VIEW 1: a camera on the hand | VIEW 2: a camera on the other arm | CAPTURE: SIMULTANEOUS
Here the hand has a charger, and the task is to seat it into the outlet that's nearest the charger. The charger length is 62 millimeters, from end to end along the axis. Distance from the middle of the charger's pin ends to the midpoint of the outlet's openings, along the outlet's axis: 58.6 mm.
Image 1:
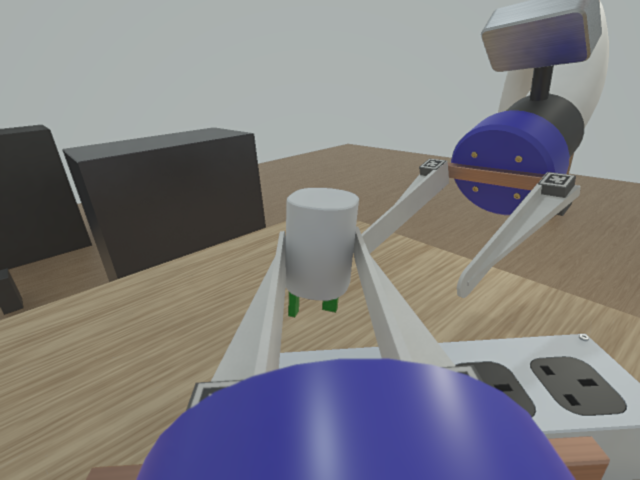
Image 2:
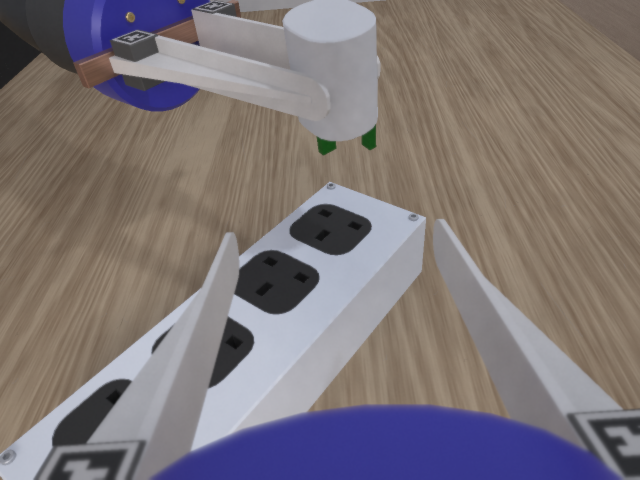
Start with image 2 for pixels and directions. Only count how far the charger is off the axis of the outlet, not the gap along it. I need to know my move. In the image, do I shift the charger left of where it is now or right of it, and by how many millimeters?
Left of it, 8 mm
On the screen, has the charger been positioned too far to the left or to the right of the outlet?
It has been positioned too far to the right.
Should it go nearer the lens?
No
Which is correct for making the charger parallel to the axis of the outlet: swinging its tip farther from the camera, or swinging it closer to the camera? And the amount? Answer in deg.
Closer, 7.0°
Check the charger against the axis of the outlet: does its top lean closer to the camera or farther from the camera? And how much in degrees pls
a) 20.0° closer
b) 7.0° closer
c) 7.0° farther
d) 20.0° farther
b
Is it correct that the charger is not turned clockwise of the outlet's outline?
No
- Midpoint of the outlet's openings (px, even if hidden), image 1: [322, 399]
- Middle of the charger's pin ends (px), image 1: [316, 307]
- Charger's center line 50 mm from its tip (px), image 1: [322, 221]
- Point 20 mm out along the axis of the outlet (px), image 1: [320, 374]
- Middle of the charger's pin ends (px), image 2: [339, 144]
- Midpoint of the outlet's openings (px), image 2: [330, 227]
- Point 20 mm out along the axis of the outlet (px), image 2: [328, 200]
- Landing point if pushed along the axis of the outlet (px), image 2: [345, 234]
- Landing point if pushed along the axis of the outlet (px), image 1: [321, 384]
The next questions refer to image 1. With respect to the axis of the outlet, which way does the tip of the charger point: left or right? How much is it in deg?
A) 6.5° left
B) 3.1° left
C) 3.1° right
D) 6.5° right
A
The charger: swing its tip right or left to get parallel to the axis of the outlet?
Right
